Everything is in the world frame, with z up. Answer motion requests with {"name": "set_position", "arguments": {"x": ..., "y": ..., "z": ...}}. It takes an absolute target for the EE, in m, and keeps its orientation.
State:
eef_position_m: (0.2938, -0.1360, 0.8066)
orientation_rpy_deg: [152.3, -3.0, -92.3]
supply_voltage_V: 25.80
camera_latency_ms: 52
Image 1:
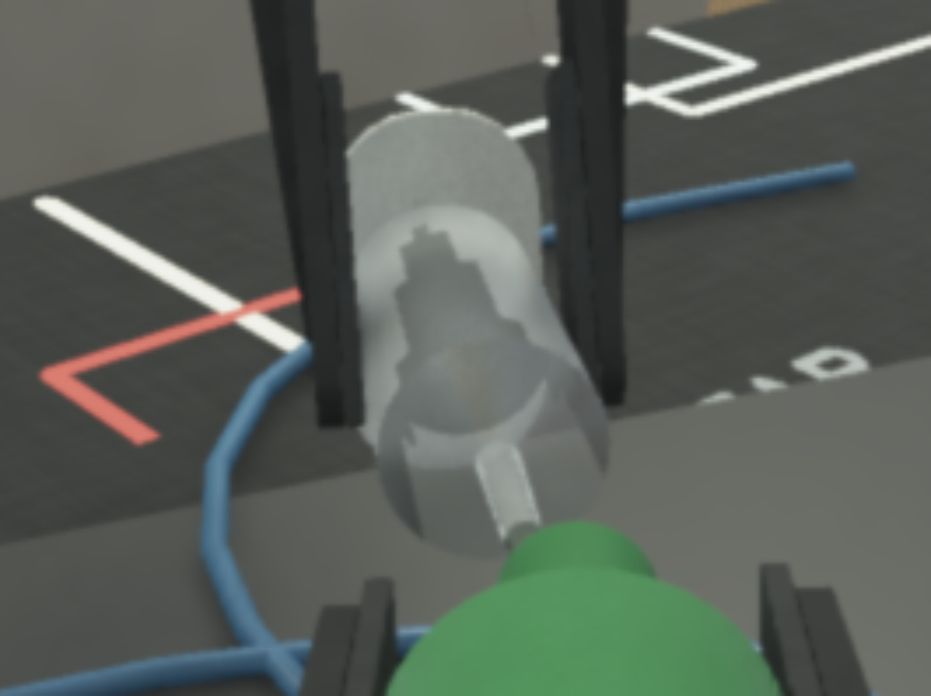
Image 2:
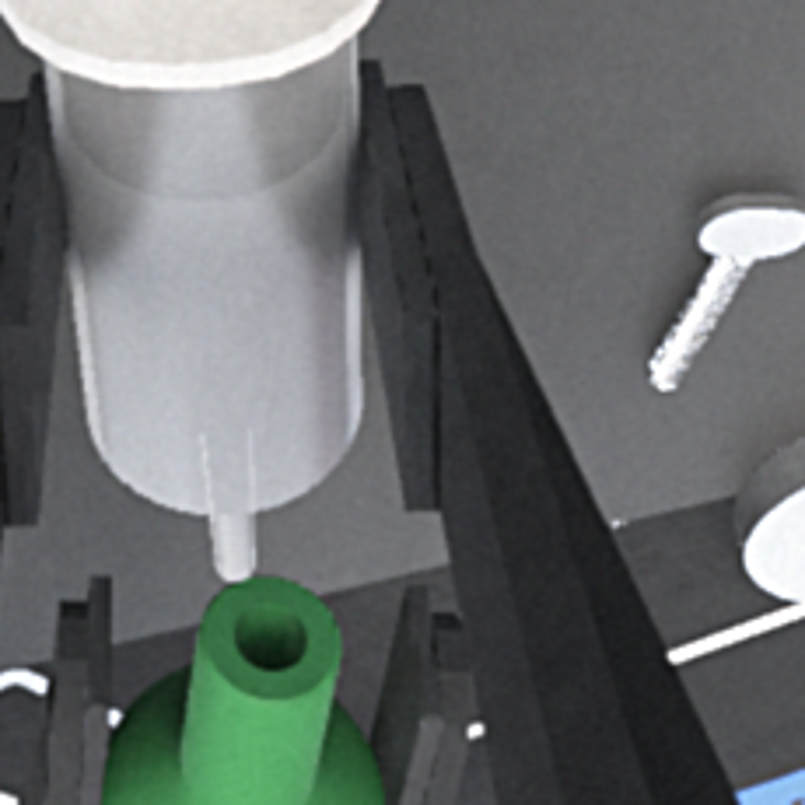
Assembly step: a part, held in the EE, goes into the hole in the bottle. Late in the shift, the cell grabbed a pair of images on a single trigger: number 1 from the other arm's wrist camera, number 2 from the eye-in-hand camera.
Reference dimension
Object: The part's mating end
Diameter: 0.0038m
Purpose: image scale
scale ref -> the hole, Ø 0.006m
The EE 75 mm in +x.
{"name": "set_position", "arguments": {"x": 0.3688, "y": -0.1360, "z": 0.8066}}
